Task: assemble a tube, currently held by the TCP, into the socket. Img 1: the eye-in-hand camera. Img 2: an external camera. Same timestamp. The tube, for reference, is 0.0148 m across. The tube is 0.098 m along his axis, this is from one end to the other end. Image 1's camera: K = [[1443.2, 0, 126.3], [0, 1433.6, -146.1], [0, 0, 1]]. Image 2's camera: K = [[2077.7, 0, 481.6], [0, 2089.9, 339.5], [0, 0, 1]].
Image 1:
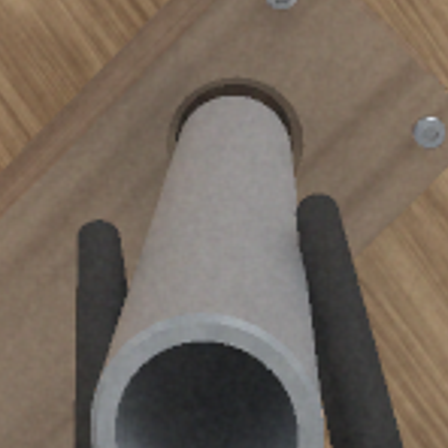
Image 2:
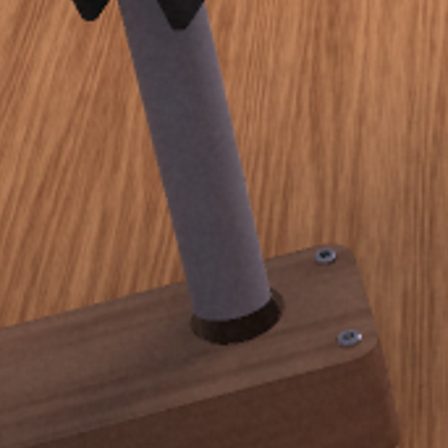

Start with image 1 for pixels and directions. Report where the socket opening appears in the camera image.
(235, 143)
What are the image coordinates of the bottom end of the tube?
(234, 152)
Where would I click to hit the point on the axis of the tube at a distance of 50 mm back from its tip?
(224, 246)
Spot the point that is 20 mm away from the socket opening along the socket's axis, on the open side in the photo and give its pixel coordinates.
(249, 198)
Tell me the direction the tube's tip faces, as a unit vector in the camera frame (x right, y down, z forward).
[0.09, 0.03, 1.00]
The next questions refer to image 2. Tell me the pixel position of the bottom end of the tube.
(231, 301)
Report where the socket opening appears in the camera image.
(237, 314)
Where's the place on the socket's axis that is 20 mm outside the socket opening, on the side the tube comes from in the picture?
(212, 227)
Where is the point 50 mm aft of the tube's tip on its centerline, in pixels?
(172, 49)
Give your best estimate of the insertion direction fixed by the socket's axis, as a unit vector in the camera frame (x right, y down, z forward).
[0.16, 0.78, 0.61]
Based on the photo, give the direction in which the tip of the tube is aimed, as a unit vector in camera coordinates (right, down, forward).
[0.15, 0.88, 0.46]
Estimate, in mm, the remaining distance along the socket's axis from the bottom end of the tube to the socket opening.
2.9 mm
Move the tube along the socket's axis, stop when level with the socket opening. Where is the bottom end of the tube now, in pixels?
(235, 314)
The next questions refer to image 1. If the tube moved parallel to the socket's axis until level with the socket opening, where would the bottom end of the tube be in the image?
(232, 144)
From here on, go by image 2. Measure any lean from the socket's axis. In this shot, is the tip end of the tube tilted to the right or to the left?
It's tilted to the left.
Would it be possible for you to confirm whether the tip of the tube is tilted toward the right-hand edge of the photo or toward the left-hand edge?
It is tilted toward the left-hand edge.
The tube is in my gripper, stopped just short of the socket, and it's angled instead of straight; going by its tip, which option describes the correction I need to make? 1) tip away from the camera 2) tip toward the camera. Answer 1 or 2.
1
